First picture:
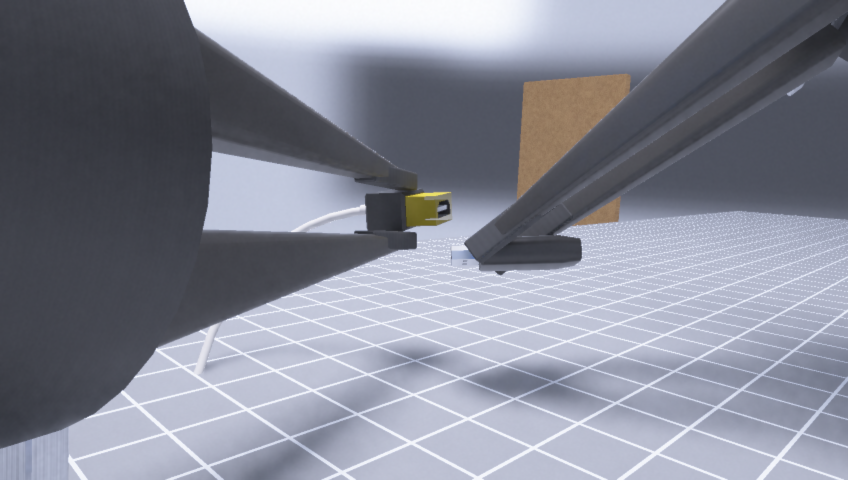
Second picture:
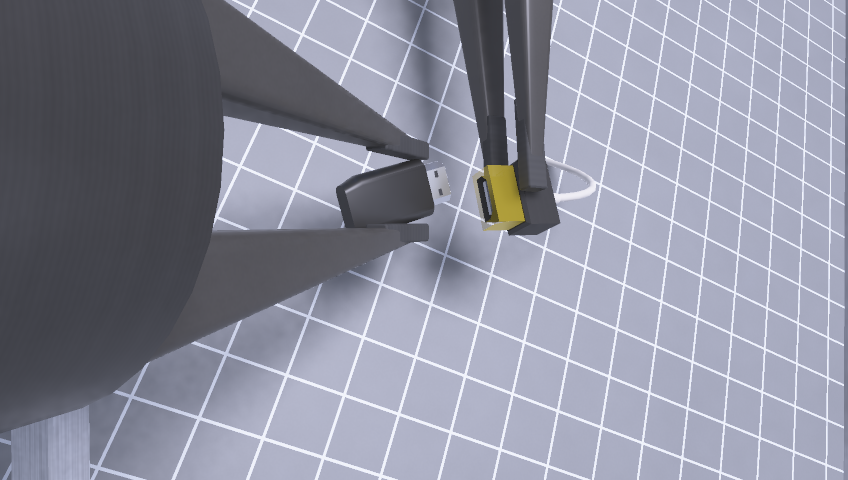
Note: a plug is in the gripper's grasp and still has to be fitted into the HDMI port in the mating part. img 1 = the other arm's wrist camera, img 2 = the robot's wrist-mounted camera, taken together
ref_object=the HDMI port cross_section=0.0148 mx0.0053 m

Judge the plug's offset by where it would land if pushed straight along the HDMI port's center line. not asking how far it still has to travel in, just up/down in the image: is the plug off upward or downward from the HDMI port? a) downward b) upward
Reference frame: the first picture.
a

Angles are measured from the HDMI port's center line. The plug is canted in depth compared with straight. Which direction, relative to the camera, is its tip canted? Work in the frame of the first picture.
Toward the camera

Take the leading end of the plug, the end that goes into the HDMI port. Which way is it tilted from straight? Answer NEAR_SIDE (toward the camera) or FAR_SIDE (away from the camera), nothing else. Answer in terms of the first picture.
NEAR_SIDE

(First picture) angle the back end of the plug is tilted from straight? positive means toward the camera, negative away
-16°

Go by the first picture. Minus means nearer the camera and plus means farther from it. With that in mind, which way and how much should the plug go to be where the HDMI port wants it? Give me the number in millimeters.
+10 mm

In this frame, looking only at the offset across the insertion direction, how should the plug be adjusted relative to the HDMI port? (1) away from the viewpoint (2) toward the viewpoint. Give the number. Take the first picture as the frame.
1

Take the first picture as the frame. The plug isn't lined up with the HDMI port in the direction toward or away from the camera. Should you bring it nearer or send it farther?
Farther
